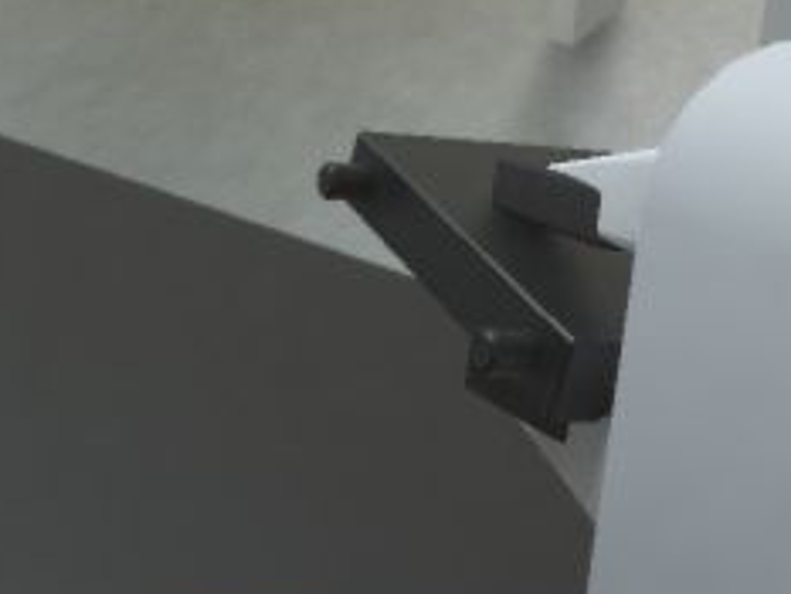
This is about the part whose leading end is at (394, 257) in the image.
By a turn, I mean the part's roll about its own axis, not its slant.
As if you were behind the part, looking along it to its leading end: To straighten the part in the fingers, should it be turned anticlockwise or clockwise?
Clockwise
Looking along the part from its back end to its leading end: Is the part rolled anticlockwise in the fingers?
Yes
